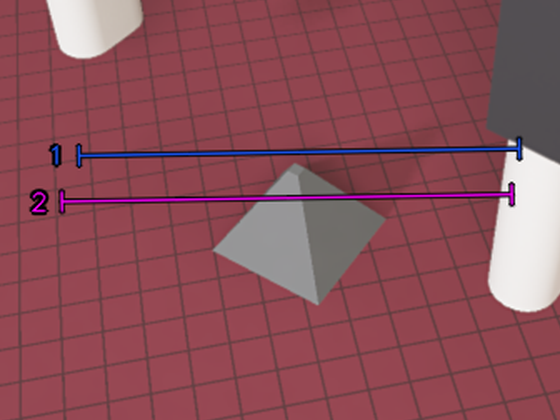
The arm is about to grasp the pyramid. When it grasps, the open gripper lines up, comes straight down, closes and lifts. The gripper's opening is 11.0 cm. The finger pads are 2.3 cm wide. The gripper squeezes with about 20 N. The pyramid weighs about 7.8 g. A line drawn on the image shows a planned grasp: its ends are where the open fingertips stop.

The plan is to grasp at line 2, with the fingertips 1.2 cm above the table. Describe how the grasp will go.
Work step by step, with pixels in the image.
Open fingertips: (61, 201) and (511, 194)
Way in: clear.
The fingers overlap it by 1.3 cm from their tips.
They meet a corner or a slope.
That's too steep for friction to hold.
Answer: It slips out of the fingers as they lift.
